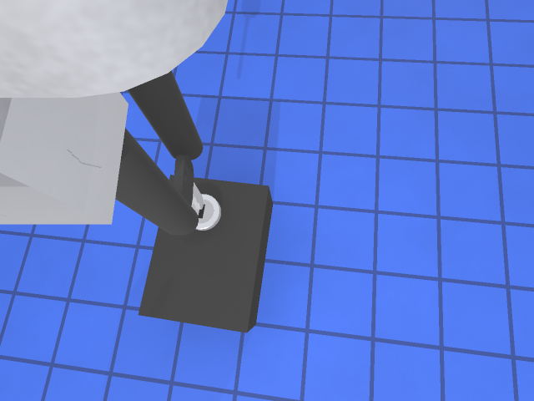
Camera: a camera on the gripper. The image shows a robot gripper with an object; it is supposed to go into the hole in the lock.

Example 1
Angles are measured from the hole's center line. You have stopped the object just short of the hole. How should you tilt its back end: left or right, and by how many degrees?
Left, 6°
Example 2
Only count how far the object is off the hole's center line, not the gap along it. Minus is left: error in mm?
3.5 mm
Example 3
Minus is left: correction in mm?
-3.5 mm
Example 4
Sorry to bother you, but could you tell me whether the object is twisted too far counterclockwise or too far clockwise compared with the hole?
Counterclockwise
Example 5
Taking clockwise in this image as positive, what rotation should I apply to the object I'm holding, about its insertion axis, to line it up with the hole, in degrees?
+8°
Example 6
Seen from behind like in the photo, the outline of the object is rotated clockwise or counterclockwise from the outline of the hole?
counterclockwise
